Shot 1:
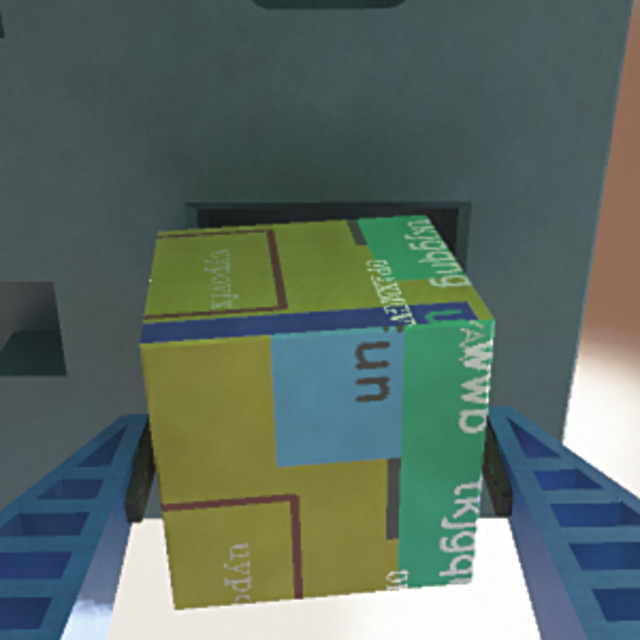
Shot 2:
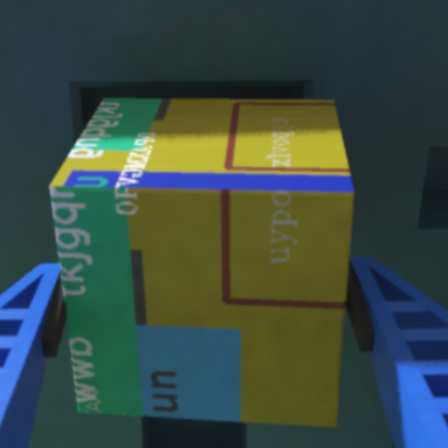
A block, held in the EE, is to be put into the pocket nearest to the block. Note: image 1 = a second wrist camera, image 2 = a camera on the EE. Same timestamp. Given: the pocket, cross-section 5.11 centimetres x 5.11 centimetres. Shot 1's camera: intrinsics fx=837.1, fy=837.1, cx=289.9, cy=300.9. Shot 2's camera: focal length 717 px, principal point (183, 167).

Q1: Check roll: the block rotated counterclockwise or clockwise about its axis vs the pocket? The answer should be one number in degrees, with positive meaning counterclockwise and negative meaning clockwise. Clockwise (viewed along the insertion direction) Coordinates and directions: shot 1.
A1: 1

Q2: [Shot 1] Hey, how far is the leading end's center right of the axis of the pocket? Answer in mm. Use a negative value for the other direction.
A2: -6.2

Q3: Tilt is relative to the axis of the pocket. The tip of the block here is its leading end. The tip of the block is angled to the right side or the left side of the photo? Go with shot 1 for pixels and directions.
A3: It is angled to the left side.

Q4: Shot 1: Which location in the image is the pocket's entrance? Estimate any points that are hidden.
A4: (326, 329)

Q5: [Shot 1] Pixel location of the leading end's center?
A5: (296, 339)

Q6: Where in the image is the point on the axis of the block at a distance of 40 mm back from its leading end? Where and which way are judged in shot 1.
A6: (319, 460)

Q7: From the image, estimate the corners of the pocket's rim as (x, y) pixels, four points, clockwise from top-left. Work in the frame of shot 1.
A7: (195, 212), (460, 211), (442, 432), (209, 432)

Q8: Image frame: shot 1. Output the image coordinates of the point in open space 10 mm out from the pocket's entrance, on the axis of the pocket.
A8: (328, 352)

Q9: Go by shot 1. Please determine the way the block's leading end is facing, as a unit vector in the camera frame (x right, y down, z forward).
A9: [-0.08, -0.43, 0.90]

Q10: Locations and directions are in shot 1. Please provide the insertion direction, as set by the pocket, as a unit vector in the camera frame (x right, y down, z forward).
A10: [0.01, -0.43, 0.90]

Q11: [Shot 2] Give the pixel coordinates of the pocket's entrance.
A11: (192, 189)

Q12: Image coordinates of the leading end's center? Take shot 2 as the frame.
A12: (218, 199)

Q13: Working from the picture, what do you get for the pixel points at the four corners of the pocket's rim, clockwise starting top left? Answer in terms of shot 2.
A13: (78, 89), (305, 88), (293, 278), (93, 278)

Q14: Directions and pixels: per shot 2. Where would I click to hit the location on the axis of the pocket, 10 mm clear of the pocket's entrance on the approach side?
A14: (192, 210)

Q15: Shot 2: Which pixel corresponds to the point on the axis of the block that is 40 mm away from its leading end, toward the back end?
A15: (203, 300)

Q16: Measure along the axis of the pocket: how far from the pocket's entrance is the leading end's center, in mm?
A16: 4.8 mm

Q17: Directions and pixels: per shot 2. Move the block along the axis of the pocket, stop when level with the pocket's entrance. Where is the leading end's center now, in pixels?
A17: (217, 190)

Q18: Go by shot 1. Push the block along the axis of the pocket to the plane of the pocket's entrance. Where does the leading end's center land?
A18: (296, 328)
